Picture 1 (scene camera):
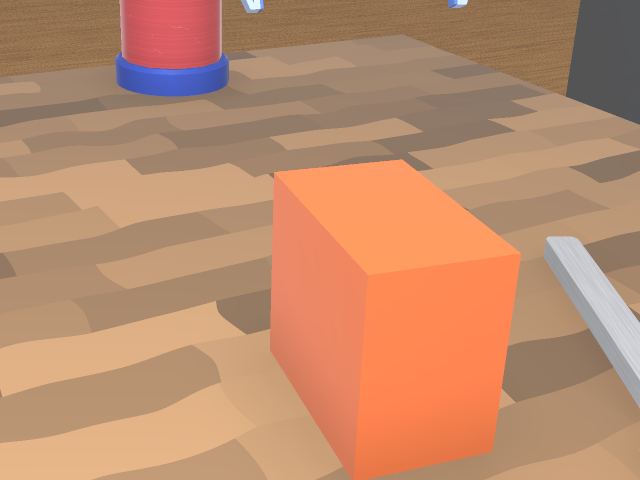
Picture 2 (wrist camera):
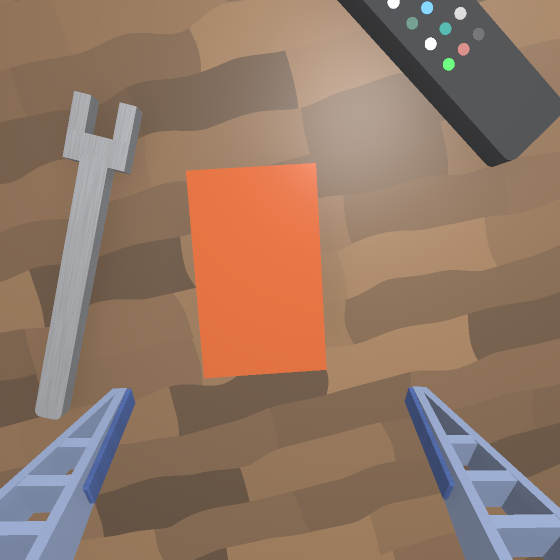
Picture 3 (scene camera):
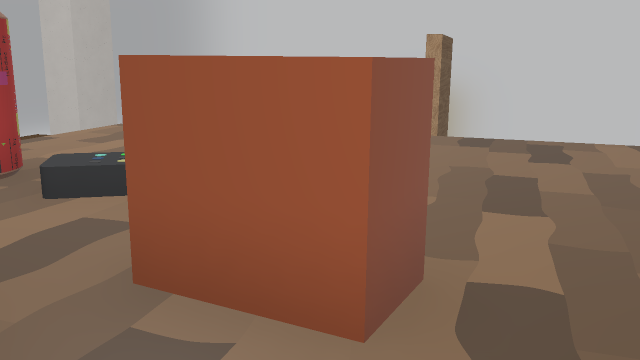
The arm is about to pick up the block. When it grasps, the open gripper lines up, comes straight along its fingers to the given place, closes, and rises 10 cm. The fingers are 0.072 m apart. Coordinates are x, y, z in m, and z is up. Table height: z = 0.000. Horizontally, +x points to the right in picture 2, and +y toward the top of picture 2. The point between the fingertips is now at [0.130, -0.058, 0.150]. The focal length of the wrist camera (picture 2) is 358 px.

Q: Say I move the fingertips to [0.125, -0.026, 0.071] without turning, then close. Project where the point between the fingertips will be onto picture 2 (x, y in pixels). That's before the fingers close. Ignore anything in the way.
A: [259, 260]

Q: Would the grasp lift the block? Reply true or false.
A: true
